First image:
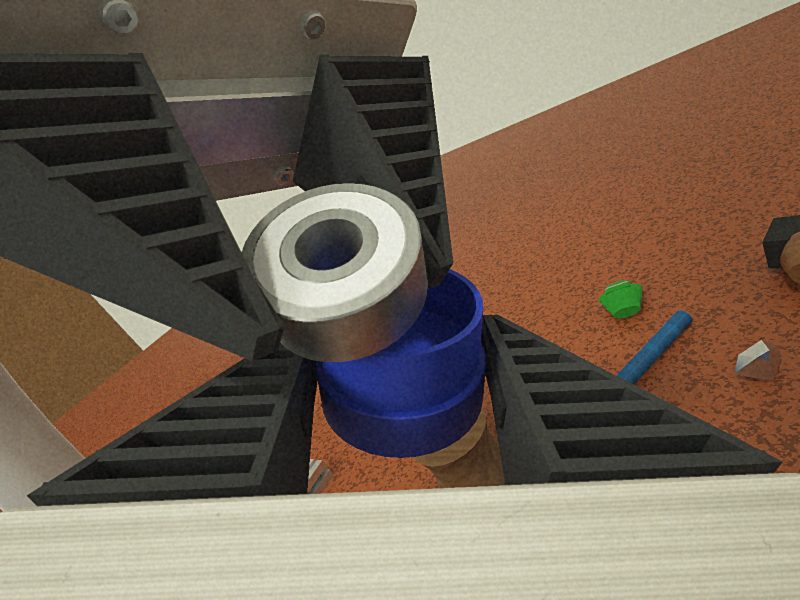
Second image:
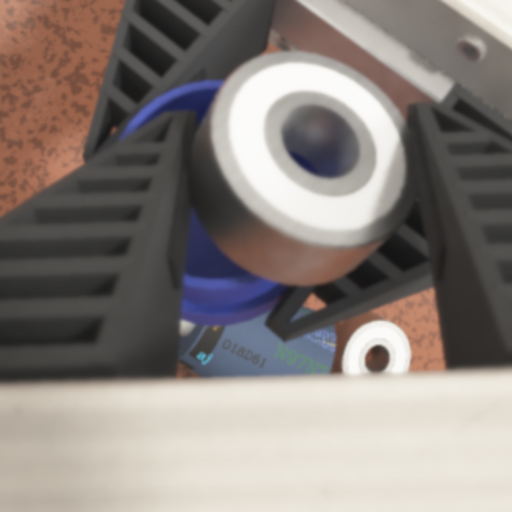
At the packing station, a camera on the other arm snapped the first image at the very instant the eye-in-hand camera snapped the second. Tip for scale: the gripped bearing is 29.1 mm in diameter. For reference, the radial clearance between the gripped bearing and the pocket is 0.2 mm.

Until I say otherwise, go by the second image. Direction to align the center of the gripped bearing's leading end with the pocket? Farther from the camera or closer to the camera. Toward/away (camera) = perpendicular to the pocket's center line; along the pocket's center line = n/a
farther

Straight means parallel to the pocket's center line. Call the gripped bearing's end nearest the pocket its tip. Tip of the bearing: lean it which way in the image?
Right

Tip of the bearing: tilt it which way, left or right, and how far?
16° to the right

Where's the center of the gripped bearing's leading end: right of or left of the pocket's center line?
right

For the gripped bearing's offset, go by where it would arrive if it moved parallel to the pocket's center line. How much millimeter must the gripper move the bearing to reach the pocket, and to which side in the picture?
10.0 mm to the left

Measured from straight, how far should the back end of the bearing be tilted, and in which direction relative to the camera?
12°, toward the camera
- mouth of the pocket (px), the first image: (398, 301)
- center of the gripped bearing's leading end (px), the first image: (345, 289)
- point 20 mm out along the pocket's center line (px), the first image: (394, 202)
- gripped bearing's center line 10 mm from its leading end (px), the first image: (331, 251)
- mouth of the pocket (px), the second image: (218, 177)
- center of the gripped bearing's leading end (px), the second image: (287, 183)
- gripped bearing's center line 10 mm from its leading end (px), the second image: (315, 148)
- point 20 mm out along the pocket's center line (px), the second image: (217, 124)
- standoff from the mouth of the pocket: 5.7 mm
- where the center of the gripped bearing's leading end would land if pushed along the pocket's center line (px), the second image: (284, 196)
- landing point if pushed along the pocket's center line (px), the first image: (348, 316)

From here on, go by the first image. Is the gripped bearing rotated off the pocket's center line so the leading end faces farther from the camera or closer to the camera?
farther

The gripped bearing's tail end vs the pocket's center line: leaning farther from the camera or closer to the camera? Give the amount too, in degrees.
closer, 19 deg
